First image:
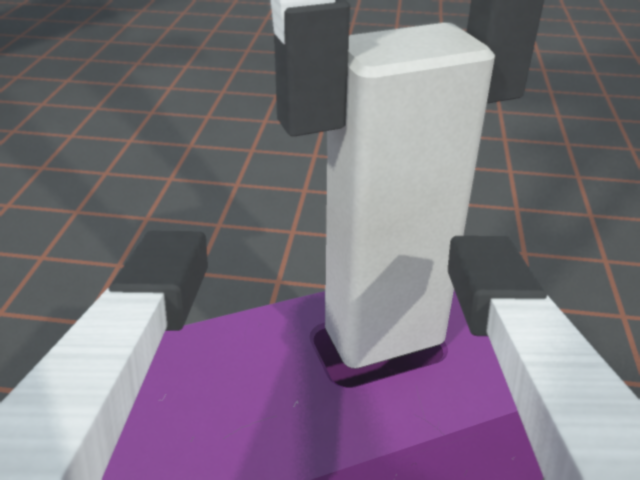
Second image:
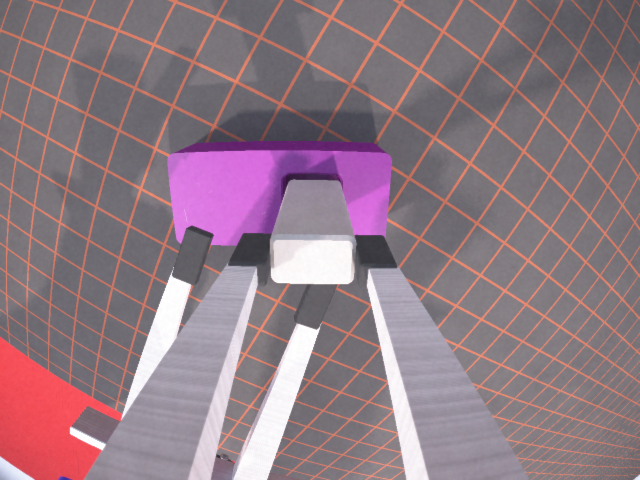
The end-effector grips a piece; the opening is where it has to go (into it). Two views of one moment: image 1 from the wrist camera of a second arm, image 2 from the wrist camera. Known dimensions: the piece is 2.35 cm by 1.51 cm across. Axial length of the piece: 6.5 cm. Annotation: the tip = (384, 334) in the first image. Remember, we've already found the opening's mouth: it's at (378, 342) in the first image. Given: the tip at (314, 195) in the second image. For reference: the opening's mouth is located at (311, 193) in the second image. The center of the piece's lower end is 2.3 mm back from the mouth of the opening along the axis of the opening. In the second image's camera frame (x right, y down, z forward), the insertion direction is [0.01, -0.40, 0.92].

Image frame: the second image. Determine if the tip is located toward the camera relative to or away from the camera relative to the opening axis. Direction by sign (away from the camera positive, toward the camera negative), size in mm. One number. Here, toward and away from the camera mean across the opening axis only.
0.3

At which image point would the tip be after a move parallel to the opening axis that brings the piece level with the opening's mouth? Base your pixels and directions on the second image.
(314, 194)

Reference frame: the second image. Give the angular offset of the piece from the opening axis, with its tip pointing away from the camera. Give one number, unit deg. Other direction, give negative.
0

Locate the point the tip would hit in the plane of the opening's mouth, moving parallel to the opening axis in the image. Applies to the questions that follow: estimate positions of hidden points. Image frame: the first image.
(383, 342)

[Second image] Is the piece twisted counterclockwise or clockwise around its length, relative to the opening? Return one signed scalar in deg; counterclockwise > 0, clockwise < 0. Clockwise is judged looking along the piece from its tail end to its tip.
0

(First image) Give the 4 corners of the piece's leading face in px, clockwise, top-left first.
(328, 327), (414, 304), (441, 342), (350, 368)

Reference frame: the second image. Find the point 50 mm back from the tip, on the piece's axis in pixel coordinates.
(313, 239)

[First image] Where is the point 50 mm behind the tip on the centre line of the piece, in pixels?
(403, 130)

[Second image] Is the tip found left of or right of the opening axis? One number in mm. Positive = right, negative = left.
1.2

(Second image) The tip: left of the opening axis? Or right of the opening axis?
Right

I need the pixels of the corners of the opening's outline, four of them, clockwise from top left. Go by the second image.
(282, 174), (341, 175), (339, 212), (283, 212)
